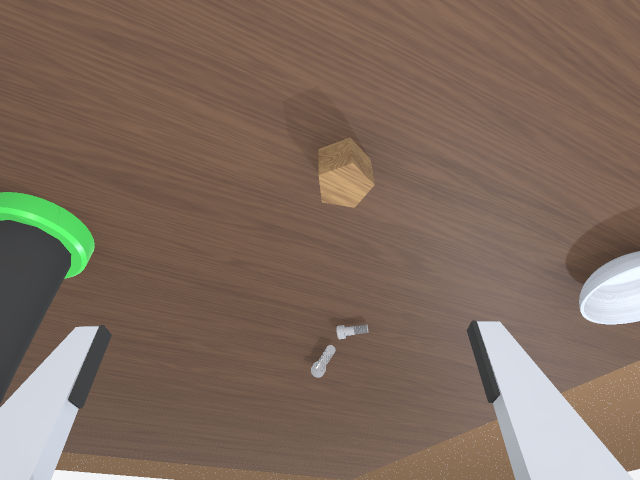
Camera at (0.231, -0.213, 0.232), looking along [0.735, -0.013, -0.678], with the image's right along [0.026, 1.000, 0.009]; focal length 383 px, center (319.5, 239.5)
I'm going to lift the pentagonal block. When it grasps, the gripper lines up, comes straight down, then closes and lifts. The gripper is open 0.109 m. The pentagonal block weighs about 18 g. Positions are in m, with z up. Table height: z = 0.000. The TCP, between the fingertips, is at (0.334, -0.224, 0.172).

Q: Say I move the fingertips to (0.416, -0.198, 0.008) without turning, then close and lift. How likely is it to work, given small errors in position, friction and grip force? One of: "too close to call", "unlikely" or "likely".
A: too close to call
